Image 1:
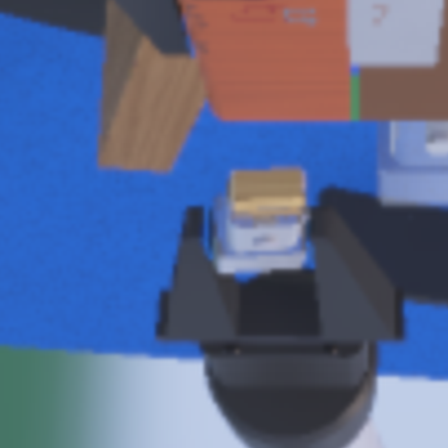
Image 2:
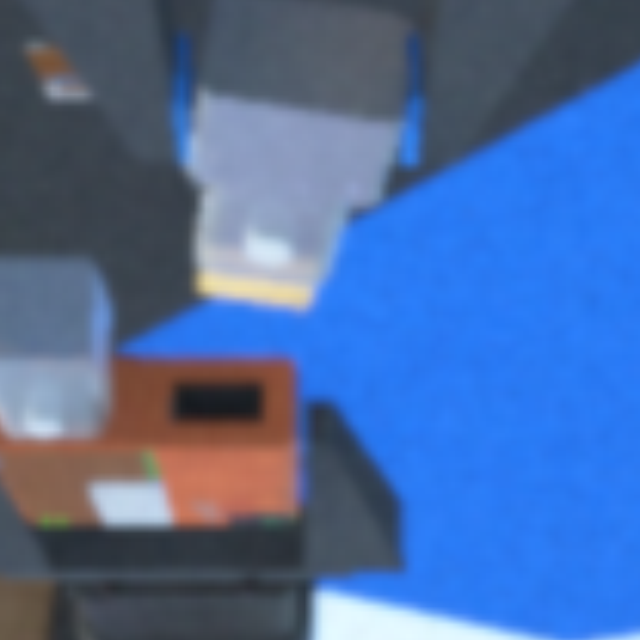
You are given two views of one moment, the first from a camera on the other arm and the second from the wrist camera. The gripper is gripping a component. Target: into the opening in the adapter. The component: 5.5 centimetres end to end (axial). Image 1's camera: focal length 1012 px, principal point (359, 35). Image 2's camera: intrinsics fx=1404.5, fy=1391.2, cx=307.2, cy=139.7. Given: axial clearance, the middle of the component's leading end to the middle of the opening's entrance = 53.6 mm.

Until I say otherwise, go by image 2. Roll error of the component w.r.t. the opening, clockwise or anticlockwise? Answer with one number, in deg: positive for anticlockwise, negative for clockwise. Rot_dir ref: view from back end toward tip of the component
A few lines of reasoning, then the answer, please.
Across its tip, its midline runs from (204, 271) to (307, 287)
Matched to the opening, that would run from (203, 276) to (307, 282)
So it's rolled about 6° clockwise
Answer: -6
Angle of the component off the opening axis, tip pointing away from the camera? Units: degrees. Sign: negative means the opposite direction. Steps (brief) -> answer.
Tip at (255, 279)
50 mm back along its center line: (302, 77)
If it were straight, that would be at (244, 106)
The difference has a component of 26.0 px further from the camera
At about 6.99 px/mm, that's 26.0 / 6.99 = 3.7 mm
Its back end leans asin(3.7 / 50) = 4° that way, so its tip points nearer to the camera
Answer: -4
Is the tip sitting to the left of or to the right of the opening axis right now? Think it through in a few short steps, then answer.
Tip at (255, 279), opening at (217, 401)
Gap along the axis ≈ 53.6 mm
Pushed straight in, it lands at (263, 399)
Its miss has a component of 46.2 px to the right
Scale that way ≈ 5.48 px/mm
Offset = 46.2 / 5.48 = 8.4 mm
Answer: right
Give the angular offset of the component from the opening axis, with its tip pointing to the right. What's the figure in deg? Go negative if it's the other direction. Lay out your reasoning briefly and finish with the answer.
Tip at (255, 279)
50 mm back along its center line: (302, 77)
If it were straight, that would be at (244, 106)
The difference has a component of 62.4 px to the right
At about 8.31 px/mm, that's 62.4 / 8.31 = 7.5 mm
Its back end leans asin(7.5 / 50) = 9° that way, so its tip points to the left
Answer: -9
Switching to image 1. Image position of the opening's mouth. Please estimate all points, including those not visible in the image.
(290, 77)
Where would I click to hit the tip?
(269, 184)
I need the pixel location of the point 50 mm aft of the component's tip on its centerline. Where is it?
(259, 236)
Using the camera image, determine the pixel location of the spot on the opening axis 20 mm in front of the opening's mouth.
(296, 123)
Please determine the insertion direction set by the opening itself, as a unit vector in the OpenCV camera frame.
[0.00, -0.51, -0.86]
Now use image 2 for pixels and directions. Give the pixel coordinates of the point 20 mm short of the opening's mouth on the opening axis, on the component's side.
(211, 361)
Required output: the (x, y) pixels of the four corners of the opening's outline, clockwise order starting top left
(171, 379), (264, 379), (264, 422), (169, 423)
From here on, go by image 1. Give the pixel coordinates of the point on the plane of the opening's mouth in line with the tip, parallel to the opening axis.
(246, 76)
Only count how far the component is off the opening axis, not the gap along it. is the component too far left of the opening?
yes
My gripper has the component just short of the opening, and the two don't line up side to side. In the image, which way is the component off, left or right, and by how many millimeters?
Left, 8.3 mm
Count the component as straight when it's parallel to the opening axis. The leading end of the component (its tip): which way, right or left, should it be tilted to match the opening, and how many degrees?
Left, 7°
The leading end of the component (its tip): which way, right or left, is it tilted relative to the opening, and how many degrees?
Right, 7°
